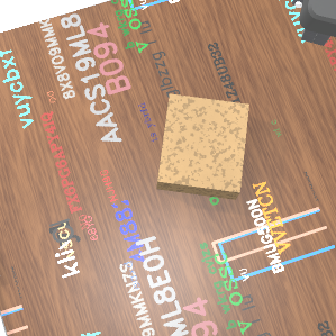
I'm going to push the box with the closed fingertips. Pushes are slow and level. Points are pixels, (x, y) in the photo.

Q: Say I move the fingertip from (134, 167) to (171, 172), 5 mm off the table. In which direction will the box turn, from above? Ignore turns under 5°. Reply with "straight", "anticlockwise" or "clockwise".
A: anticlockwise
